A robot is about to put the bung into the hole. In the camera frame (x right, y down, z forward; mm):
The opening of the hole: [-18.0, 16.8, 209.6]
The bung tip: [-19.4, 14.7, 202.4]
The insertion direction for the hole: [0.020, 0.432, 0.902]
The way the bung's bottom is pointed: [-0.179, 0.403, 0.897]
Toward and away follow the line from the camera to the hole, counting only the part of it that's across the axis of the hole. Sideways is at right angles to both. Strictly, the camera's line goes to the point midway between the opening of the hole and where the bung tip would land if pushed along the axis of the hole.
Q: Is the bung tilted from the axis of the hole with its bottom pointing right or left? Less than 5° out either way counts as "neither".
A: Left
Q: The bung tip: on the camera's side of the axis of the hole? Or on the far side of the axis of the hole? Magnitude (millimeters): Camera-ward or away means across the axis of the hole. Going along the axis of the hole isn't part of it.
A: Camera's side, 0.8 mm
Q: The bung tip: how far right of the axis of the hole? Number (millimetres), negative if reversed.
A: -1.6
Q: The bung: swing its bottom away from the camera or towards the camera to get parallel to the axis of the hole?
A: Towards
